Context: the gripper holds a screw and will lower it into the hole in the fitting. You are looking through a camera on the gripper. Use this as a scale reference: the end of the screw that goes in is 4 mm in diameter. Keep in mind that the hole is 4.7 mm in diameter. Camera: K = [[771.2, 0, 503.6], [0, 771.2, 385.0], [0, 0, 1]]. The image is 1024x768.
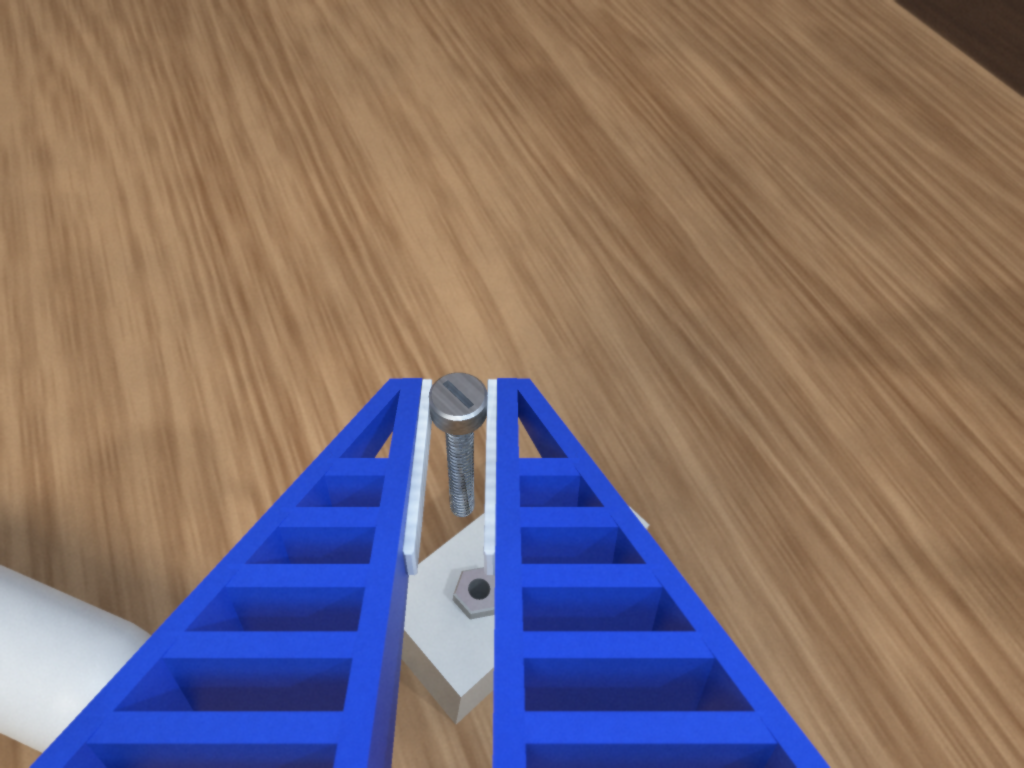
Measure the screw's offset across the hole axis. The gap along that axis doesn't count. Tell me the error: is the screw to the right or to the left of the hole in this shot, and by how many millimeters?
To the left, 5.2 millimeters
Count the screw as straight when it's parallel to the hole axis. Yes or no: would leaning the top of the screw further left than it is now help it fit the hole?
no
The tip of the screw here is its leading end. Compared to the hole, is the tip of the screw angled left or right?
Right.
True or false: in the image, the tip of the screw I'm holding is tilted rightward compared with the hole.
True
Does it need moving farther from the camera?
Yes.
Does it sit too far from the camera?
No.
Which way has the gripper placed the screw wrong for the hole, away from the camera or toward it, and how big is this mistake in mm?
Toward the camera, 4.6 mm.
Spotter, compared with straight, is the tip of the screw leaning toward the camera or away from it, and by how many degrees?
Away from the camera, 2°
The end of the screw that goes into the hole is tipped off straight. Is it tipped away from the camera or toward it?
away
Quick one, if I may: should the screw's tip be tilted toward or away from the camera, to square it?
Toward
